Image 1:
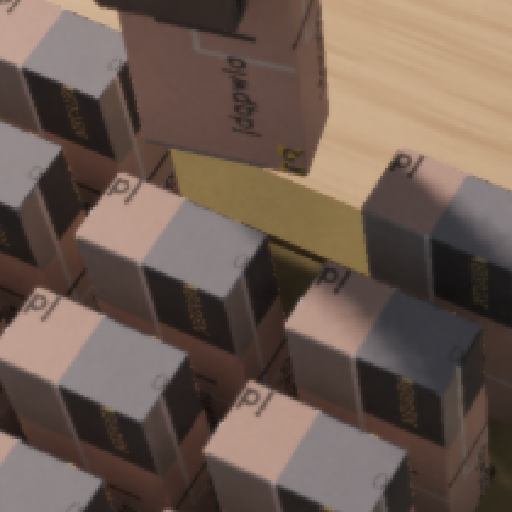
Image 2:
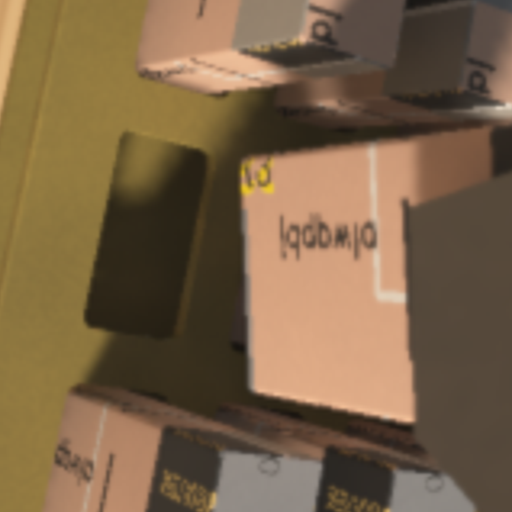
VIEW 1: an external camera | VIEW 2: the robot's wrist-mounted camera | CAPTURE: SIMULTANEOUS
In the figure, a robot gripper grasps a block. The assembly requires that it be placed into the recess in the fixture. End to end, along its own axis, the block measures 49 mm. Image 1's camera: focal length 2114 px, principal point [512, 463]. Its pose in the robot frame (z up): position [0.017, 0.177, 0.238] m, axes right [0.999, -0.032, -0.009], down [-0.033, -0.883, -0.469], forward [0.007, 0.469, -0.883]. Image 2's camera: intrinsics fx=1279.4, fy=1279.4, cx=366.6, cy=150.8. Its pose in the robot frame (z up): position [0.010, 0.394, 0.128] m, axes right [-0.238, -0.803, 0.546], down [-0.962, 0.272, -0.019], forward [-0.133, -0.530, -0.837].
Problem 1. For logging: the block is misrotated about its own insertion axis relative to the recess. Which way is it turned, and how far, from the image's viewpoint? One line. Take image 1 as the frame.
counterclockwise 13 degrees

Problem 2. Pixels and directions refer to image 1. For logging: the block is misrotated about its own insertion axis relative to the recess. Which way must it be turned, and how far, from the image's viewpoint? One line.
clockwise 13 degrees

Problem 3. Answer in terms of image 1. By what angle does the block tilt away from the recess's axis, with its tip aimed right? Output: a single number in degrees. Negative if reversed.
-2

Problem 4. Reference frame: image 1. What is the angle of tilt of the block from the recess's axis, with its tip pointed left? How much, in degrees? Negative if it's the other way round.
+2

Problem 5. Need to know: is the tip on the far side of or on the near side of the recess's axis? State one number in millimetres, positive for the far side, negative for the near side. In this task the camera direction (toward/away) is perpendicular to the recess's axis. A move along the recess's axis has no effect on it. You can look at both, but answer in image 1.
+1.3

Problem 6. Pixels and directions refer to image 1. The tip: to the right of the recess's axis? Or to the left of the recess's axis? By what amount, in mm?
1.5 mm left

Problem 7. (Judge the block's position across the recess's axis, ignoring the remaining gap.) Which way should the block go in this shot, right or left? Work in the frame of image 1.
It should go right.

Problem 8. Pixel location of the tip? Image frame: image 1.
[237, 126]

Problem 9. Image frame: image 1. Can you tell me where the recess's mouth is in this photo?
[279, 281]

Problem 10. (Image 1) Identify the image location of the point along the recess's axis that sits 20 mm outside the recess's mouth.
[263, 198]

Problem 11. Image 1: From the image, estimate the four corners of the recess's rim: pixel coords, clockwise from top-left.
[231, 217], [373, 278], [330, 347], [185, 284]

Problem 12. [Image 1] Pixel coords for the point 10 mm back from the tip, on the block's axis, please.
[230, 77]

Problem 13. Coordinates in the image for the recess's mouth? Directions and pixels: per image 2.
[152, 236]

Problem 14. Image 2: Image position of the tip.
[295, 270]

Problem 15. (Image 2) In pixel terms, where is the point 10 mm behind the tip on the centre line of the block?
[354, 272]

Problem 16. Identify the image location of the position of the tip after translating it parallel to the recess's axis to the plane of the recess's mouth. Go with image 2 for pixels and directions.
[147, 253]

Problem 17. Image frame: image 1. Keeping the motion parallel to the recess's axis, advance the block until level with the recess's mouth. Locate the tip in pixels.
[267, 275]

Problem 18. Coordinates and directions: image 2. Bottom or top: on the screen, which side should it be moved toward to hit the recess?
top

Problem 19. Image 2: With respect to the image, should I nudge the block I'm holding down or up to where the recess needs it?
up
